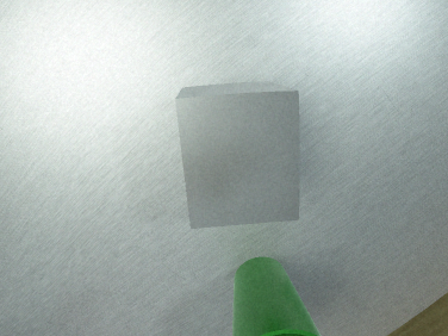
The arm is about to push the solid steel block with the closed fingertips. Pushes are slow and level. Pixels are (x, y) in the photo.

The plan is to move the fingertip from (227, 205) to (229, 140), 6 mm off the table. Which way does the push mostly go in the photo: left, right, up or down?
up

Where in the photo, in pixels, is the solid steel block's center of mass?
(234, 144)

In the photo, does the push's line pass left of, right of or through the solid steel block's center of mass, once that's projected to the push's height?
Through it

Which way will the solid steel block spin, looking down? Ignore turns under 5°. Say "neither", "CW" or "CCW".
neither
